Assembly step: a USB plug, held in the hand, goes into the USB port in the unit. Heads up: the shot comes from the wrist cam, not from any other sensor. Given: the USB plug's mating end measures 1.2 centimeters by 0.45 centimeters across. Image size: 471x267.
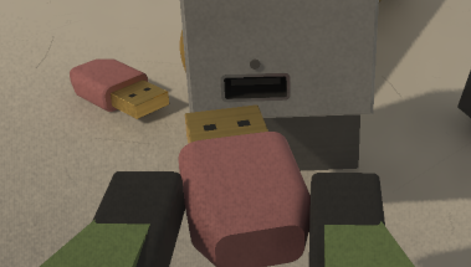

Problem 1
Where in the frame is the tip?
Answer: (222, 120)
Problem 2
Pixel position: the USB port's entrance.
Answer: (255, 87)
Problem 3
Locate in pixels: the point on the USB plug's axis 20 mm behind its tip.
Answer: (242, 189)
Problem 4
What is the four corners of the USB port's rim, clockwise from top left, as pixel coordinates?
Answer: (223, 77), (286, 75), (287, 97), (225, 99)
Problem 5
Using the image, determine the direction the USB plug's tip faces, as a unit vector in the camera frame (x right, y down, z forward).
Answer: [-0.27, -0.46, 0.84]
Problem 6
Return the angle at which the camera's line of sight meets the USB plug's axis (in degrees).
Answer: 30
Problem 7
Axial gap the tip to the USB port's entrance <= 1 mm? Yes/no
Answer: No
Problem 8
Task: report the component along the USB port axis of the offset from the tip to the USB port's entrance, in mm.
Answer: 23.1
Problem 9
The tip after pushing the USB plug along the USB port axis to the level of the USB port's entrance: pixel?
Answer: (226, 60)
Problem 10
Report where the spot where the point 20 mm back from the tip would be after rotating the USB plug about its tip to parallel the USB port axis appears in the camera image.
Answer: (218, 190)
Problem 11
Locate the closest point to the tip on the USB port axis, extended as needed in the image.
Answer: (257, 149)
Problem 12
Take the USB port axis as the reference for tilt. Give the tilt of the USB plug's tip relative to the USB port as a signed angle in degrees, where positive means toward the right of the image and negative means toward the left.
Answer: -10°
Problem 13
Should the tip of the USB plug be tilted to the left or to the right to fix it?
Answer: The tip should be tilted to the right.
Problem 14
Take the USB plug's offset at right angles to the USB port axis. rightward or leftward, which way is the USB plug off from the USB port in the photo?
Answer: leftward
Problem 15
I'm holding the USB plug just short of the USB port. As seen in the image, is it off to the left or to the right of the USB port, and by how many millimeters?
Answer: To the left, 5.8 mm
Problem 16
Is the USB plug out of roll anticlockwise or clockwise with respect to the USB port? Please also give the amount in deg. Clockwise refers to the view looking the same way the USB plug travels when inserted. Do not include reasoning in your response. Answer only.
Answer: 0°
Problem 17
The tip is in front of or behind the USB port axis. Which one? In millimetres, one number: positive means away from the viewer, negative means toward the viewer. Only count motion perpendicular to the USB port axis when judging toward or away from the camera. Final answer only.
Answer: -5.7
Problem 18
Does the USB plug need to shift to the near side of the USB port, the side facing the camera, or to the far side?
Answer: far
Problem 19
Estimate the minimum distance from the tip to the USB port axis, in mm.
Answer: 8.1
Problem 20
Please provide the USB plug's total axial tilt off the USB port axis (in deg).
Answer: 10
